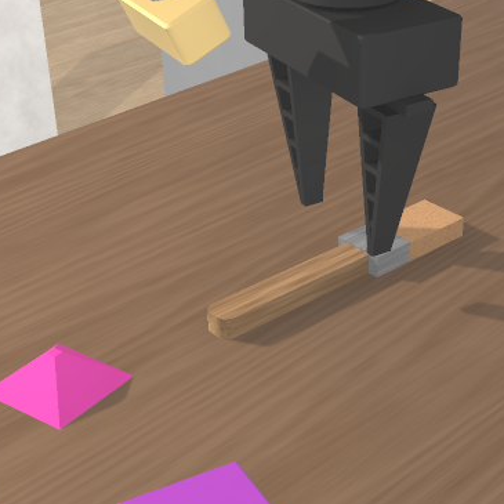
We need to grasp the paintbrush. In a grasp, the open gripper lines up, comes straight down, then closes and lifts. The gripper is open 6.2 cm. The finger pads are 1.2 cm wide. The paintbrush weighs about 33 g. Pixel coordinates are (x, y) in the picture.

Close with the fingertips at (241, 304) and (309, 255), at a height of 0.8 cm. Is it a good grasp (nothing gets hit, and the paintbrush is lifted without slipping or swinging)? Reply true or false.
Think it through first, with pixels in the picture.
Way in: a finger hits the paintbrush at (232, 296).
Answer: false
